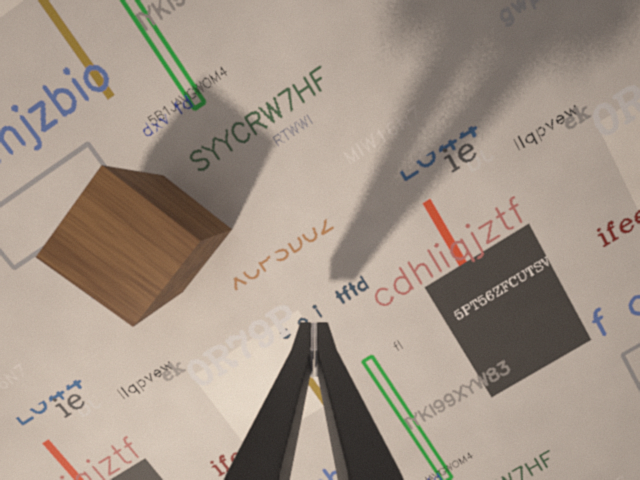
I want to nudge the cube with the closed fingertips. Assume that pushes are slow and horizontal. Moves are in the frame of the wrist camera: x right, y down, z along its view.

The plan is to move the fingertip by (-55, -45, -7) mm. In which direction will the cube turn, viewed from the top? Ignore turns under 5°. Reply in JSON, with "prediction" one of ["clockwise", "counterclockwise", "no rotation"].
{"prediction": "counterclockwise"}

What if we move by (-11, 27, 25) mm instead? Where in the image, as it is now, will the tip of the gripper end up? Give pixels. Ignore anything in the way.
(293, 372)

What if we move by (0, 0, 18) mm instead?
(314, 321)

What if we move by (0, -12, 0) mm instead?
(314, 305)

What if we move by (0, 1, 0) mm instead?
(314, 335)
